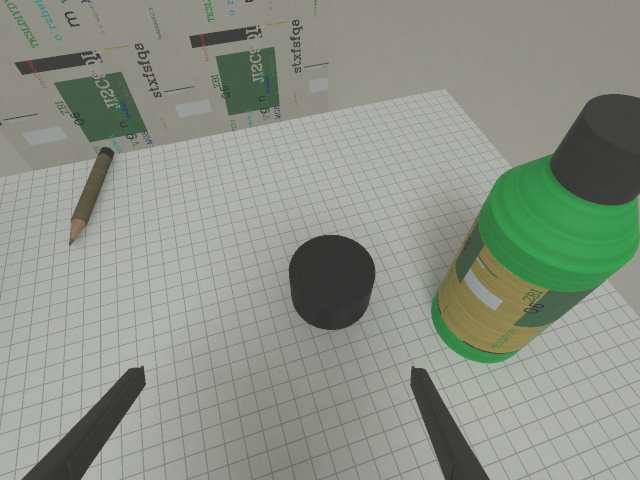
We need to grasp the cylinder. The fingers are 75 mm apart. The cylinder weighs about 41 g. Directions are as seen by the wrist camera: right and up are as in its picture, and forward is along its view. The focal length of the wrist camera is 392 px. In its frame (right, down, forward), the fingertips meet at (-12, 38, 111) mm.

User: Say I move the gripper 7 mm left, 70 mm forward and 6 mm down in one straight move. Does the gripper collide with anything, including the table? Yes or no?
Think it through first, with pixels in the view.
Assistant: Path of the gripper's tip: (278, 375) to (279, 336)
Height above the table: 97 mm to 36 mm
Nothing is in the way.
Answer: No

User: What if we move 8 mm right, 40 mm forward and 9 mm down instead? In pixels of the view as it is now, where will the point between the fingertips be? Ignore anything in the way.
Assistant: (308, 364)

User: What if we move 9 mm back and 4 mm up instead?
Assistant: (274, 370)

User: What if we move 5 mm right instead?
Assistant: (296, 375)

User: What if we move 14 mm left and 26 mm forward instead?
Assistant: (245, 349)

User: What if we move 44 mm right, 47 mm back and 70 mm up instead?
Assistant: (517, 46)

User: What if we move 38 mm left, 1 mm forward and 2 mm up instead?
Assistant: (143, 366)

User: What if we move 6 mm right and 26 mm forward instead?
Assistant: (303, 349)

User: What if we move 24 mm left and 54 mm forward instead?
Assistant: (235, 330)
